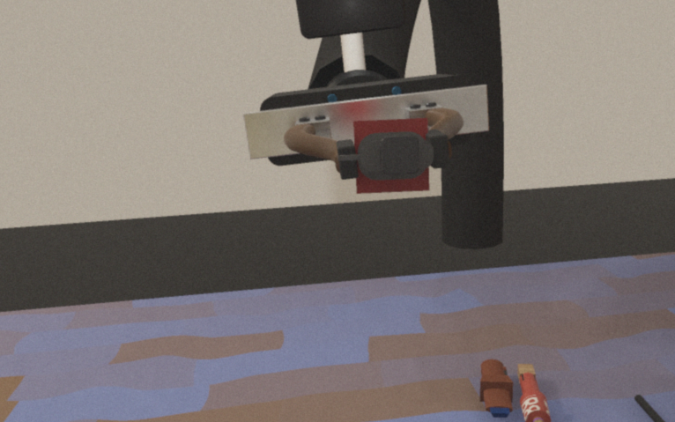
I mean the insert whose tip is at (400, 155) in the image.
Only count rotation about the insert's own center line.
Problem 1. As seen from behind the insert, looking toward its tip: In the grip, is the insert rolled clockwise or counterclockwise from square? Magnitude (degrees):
counterclockwise, 4°
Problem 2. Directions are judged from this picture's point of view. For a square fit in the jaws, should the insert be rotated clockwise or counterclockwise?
counterclockwise
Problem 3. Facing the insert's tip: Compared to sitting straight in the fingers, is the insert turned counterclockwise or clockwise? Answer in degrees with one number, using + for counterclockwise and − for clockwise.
-4
